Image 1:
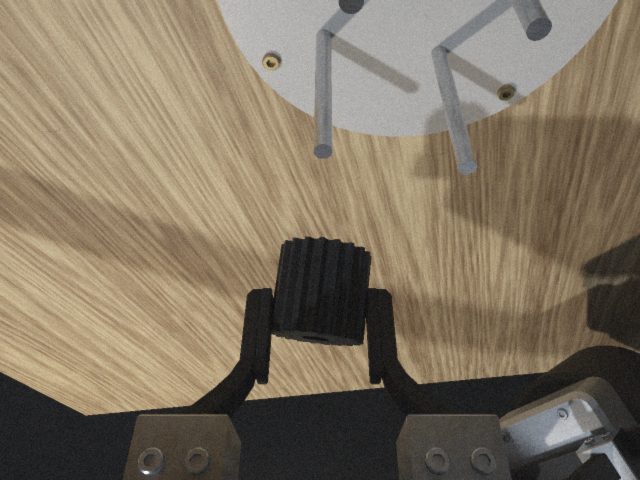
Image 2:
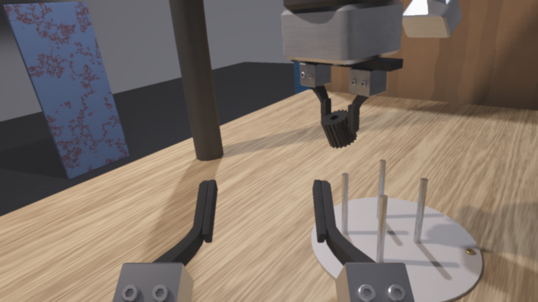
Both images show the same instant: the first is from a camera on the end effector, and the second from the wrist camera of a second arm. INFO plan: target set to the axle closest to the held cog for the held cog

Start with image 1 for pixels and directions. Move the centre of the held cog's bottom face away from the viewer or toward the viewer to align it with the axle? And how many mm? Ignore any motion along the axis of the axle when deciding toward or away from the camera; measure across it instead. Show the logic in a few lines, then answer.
Image 1: leading end at (326, 251), axle at (323, 151)
Image 2: leading end at (343, 140), axle at (345, 174)
Let g be the gap along the axis, d the offset away from image 1's camera, and s the offset to the right in image 1
s ≈ 0.9 mm
In image 1 it looks 24.4 mm out along the axis: 0.67 g + 0.74 d = 24.4
In image 2 it looks 27.0 mm out along the axis: 0.88 g - 0.35 d - 0.31 s = 27.0
Solving: g = 32.4 mm, d = 3.6 mm
Final answer: 3.6 mm toward
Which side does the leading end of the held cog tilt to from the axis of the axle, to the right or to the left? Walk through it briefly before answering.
Leading end at (326, 251)
20 mm back along its center line: (316, 332)
If it were straight, that would be at (326, 323)
The difference has a component of 10.1 px to the left
At about 4.36 px/mm, that's 10.1 / 4.36 = 2.3 mm
Its tail end leans asin(2.3 / 20) = 7° that way, so its leading end points to the right
Final answer: Right
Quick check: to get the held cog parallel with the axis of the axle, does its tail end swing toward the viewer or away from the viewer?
Toward
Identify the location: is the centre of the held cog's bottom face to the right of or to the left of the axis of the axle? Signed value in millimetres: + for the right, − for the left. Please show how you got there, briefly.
Leading end at (326, 251), axle at (323, 151)
Gap along the axis ≈ 32.4 mm
Pushed straight on, it lands at (326, 161)
Its miss has a component of 3.2 px to the right
Scale that way ≈ 3.51 px/mm
Offset = 3.2 / 3.51 = 0.9 mm
Final answer: 0.9
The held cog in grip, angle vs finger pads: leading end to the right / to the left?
Right
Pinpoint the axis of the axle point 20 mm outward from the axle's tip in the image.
(322, 204)
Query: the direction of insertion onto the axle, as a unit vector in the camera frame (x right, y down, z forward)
[0.00, -0.79, 0.61]
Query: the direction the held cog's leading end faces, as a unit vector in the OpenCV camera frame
[0.12, -0.95, 0.30]
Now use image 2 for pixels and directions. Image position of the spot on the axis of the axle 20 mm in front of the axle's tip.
(345, 152)
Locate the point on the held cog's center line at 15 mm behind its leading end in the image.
(337, 124)
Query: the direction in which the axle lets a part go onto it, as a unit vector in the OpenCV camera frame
[0.09, 0.91, 0.40]
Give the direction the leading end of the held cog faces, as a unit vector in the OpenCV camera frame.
[0.42, 0.79, 0.45]
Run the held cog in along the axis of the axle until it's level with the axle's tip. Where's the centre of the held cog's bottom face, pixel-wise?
(343, 176)
